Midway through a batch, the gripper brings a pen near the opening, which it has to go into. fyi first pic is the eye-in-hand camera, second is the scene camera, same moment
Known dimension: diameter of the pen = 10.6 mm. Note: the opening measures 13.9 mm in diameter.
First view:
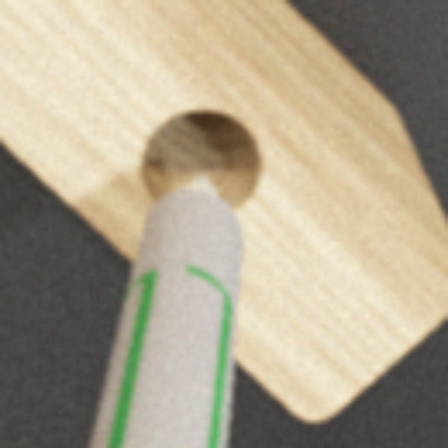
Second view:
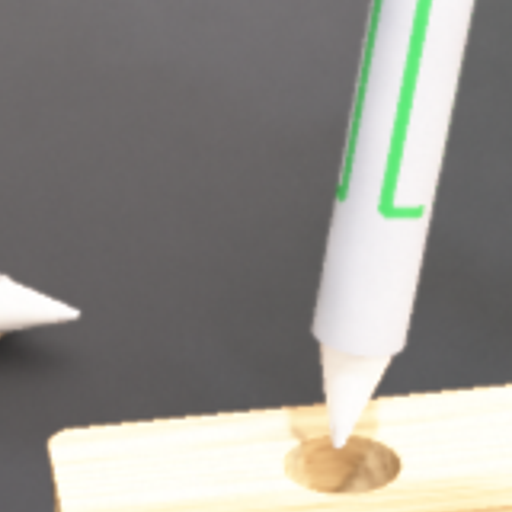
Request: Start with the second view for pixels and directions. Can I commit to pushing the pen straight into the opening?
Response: No. Tilt the pen's back end 9 degrees to the left and 5 degrees nearer to the camera, pivoting on its leading end. Then guide it straight in.
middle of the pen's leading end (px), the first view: [202, 181]
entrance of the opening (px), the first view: [201, 167]
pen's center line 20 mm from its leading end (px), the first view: [188, 266]
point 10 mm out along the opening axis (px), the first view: [209, 214]
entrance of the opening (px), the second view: [341, 462]
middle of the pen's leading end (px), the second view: [337, 446]
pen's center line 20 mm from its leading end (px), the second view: [367, 287]
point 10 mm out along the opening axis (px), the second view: [343, 387]
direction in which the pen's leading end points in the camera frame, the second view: [-0.13, 0.87, 0.48]
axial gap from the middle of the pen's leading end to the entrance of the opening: 2 mm
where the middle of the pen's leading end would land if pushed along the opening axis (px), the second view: [336, 460]
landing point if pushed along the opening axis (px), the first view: [201, 172]
